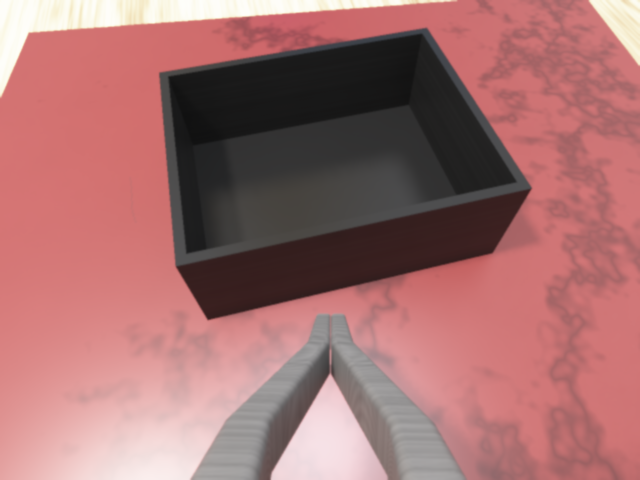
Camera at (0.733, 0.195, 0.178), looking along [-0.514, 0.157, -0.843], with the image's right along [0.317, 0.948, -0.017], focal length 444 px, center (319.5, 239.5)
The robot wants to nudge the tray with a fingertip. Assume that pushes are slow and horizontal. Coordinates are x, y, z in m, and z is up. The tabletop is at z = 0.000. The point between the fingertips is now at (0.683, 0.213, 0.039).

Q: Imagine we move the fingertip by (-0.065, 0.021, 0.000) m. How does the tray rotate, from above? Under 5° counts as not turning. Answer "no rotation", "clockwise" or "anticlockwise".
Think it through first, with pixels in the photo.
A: The push goes from (330, 330) to (327, 172).
In the photo, it goes mostly up.
The center of mass is at (325, 172). Projected to the push's height, it's at (325, 138).
The push's line passes through the center of mass.
Pushing up, through the center of mass, slides it with almost no turn.
Answer: no rotation

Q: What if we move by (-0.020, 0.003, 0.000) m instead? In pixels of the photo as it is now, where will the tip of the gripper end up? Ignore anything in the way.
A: (321, 276)

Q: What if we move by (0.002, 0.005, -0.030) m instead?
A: (344, 358)

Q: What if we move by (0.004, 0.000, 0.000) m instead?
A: (334, 341)
